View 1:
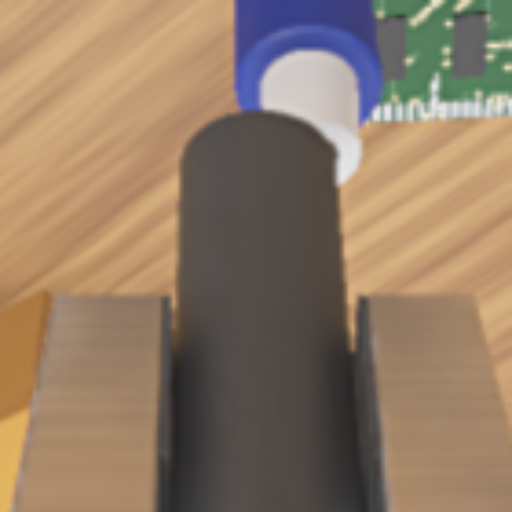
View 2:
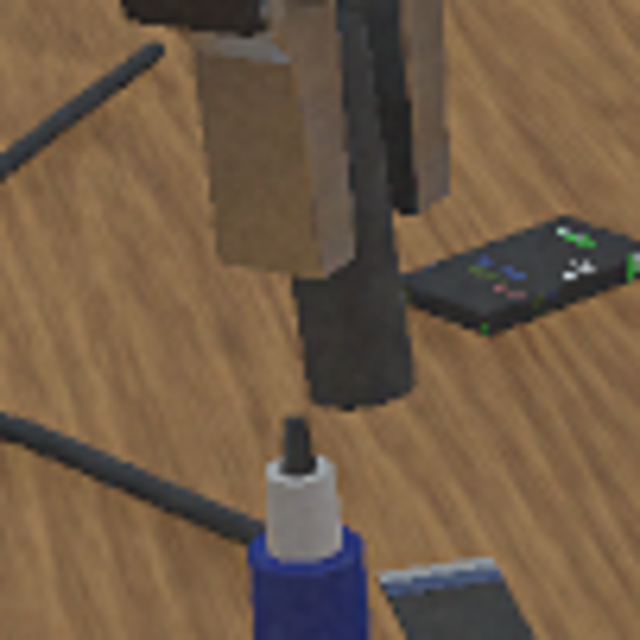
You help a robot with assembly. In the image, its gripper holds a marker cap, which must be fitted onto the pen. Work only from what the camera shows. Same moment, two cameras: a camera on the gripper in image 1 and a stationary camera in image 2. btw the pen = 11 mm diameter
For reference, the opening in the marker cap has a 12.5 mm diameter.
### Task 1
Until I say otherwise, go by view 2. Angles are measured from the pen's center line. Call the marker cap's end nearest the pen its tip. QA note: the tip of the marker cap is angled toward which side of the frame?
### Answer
Right

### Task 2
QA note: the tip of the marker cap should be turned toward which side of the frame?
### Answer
Left

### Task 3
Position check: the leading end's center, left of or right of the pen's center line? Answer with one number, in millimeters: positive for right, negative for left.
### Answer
+10

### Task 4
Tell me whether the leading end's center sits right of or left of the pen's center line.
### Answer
right

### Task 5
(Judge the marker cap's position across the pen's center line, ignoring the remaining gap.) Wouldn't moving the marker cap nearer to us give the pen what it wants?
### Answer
Yes

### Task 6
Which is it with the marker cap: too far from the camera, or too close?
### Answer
Too far from the camera, 1 mm.

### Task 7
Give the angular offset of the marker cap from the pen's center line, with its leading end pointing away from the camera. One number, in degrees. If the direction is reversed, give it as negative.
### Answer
-3
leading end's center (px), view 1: (258, 166)
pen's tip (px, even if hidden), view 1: (317, 204)
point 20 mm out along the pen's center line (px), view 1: (328, 344)
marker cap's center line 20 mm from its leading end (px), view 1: (262, 320)
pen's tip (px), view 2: (294, 418)
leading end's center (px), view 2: (362, 390)
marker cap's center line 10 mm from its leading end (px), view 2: (352, 324)
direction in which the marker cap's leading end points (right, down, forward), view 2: [0.15, 0.96, 0.25]
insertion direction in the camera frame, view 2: [0.08, 0.95, 0.29]
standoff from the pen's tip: 3 mm
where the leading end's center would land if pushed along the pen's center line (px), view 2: (363, 409)
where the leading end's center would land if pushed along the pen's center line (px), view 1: (257, 146)

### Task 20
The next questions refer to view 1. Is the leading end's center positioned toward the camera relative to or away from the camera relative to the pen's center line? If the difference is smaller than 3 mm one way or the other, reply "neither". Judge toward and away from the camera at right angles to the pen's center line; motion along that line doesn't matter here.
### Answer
toward
